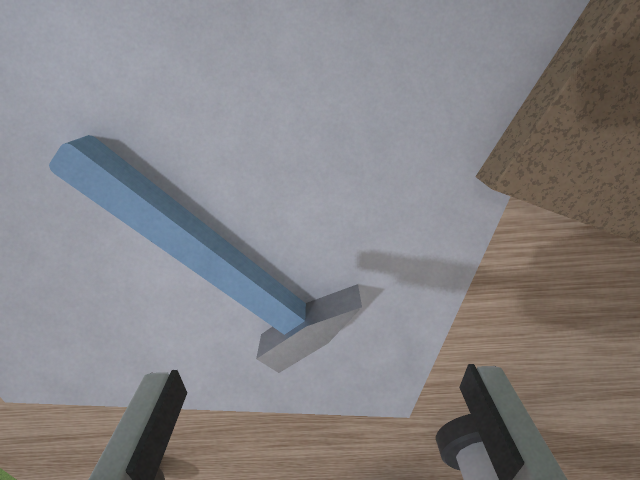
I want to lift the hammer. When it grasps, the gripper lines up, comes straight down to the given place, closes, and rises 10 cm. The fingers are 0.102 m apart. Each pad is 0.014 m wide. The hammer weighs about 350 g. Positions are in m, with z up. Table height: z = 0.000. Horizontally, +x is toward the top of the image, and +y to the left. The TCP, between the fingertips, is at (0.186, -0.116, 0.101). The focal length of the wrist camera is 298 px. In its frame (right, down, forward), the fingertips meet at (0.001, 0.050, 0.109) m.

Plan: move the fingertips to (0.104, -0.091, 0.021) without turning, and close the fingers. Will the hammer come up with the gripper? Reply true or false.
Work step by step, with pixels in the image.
Open fingertips: (217, 346) and (355, 344)
Their height above the table: 0.021 m
Way in: clear.
The fingers overlap it by 0.003 m from their tips.
Width at the pads: 0.050 m
Once gripped, the pads press on it head-on.
Weight: about 350 g
Center of mass: (293, 324), 0.012 m horizontally from the middle of where it's gripped
The pads can hold that.
Answer: true
